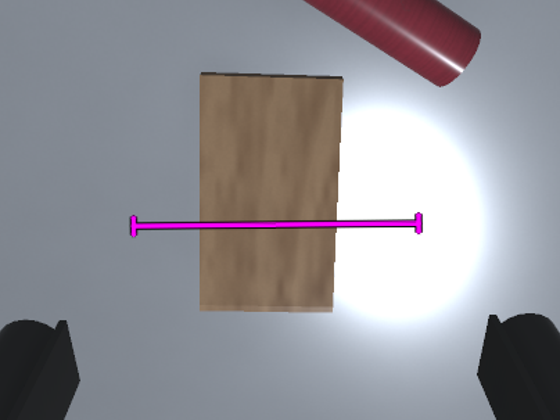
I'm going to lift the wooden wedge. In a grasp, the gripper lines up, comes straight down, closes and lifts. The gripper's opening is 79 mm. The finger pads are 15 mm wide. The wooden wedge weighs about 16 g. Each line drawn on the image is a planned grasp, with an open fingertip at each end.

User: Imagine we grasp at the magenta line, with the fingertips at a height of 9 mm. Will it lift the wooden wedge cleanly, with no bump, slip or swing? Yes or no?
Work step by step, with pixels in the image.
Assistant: Open fingertips: [133, 226] and [418, 223]
Way in: clear.
The fingers overlap it by 8 mm from their tips.
Width at the pads: 36 mm
Once gripped, the pads press on it head-on.
Weight: about 16 g
Center of mass: [268, 215], 2 mm horizontally from the middle of where it's gripped
The pads can hold that.
Answer: Yes
